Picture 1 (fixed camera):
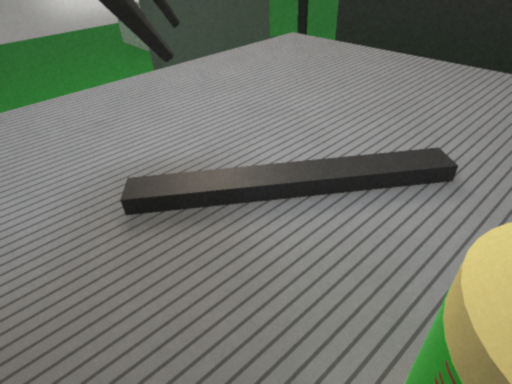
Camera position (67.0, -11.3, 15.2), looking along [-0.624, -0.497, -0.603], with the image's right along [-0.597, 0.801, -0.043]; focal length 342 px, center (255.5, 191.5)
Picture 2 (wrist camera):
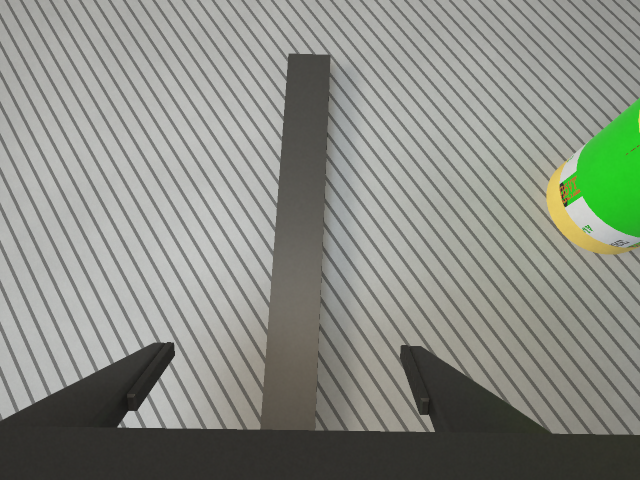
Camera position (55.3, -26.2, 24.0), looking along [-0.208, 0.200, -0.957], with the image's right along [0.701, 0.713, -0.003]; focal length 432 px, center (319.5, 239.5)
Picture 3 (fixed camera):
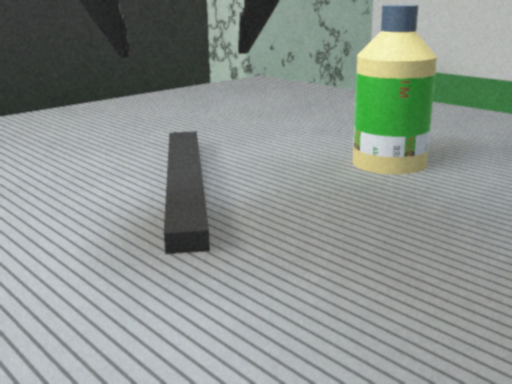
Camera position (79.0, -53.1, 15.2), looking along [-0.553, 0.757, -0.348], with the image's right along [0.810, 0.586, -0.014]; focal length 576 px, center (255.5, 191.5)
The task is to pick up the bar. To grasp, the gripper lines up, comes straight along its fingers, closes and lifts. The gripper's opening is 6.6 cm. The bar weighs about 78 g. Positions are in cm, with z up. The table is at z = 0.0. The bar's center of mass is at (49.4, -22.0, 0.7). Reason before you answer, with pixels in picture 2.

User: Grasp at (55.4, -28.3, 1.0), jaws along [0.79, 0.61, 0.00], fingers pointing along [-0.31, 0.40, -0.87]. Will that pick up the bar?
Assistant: Open fingertips: (225, 392) and (356, 411)
Their height above the table: 1.0 cm
Way in: clear.
The fingers overlap it by 0.6 cm from their tips.
Width at the pads: 2.6 cm
Once gripped, the pads press on it about 5° from head-on.
Weight: about 78 g
Center of mass: (299, 237)
The pads can hold that.
Answer: Yes.
